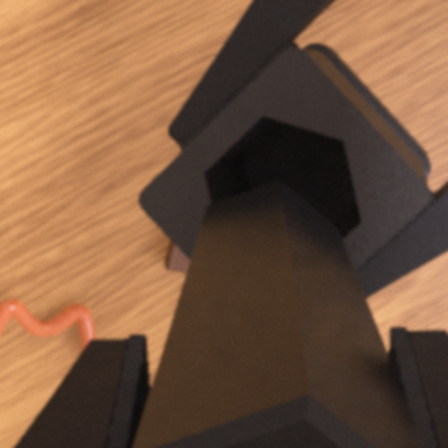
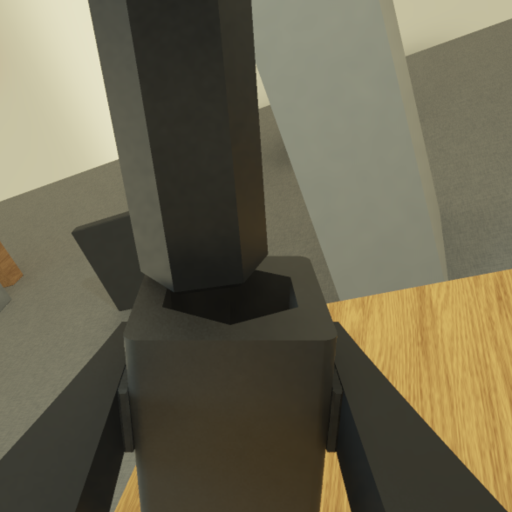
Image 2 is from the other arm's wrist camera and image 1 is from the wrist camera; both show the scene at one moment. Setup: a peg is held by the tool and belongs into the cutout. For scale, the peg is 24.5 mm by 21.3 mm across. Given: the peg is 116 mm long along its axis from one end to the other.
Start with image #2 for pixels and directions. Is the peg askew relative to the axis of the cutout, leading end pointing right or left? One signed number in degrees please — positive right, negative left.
6
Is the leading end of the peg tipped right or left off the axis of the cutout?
right
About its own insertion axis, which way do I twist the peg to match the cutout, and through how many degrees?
Counterclockwise, through 24 degrees.
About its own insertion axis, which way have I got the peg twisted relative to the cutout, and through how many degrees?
Clockwise, through 24 degrees.
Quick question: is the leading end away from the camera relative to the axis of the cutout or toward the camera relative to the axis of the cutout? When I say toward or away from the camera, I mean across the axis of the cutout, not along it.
away
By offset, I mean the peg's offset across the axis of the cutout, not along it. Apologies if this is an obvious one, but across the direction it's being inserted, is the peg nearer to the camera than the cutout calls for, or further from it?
further
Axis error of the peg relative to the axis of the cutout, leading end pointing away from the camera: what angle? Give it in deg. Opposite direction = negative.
4
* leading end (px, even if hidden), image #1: (266, 253)
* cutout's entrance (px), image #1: (282, 197)
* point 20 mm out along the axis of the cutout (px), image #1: (269, 213)
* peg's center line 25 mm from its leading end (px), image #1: (267, 286)
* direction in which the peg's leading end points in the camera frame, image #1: [-0.02, -0.23, 0.97]
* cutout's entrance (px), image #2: (230, 291)
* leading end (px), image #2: (205, 268)
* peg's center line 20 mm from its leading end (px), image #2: (192, 164)
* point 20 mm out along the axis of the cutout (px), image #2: (230, 179)
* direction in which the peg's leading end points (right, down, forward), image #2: [0.09, 0.86, 0.50]
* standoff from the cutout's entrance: 1.3 mm
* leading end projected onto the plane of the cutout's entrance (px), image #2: (205, 274)
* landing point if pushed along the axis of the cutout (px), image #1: (266, 252)
